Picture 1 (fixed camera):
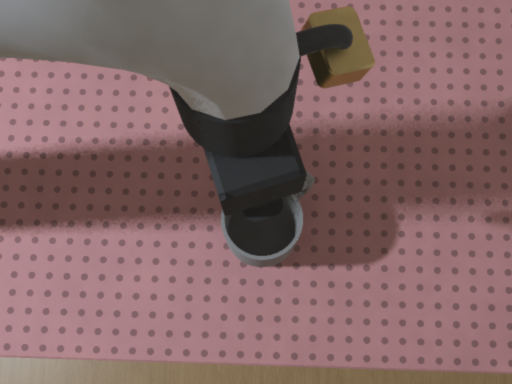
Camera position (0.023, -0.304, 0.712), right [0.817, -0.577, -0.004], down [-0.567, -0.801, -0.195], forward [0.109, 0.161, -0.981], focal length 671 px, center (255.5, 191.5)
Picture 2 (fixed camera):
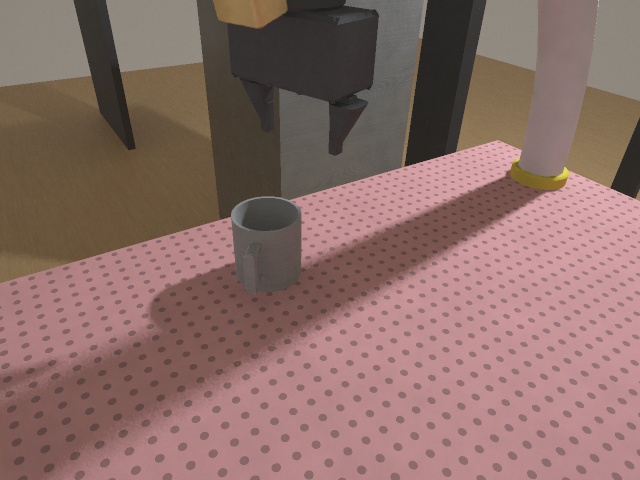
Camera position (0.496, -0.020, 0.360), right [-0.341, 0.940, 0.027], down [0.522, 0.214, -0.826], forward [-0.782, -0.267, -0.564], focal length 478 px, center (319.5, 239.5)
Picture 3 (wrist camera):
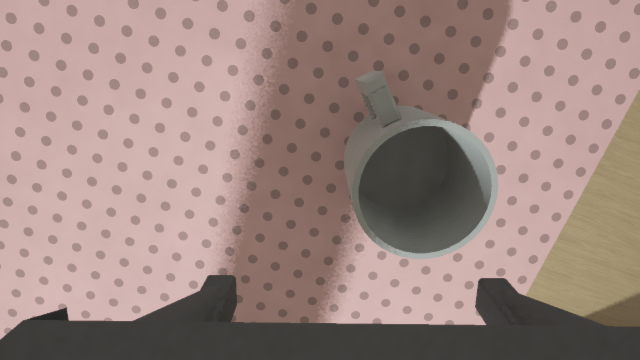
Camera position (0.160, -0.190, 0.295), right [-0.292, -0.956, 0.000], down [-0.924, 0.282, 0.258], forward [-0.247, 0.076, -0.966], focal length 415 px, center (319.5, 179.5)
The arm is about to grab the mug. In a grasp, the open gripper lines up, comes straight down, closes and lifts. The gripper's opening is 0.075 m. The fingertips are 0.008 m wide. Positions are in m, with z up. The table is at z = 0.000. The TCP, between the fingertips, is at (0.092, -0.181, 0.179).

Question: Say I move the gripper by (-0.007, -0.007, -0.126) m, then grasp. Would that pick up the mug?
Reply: Yes

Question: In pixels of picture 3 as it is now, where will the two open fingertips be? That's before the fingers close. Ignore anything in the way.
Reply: (292, 190) and (414, 191)

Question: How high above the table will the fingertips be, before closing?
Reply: 0.052 m

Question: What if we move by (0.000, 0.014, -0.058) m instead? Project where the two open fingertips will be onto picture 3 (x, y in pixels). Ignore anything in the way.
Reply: (233, 231) and (399, 233)

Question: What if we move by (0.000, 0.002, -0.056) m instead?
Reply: (256, 227) and (424, 228)

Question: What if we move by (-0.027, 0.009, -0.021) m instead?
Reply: (249, 329) and (447, 331)

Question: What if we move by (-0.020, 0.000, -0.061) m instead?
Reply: (276, 258) and (436, 260)

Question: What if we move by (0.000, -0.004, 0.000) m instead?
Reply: (248, 287) and (488, 290)

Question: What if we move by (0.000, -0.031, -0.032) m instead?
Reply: (329, 225) and (525, 228)
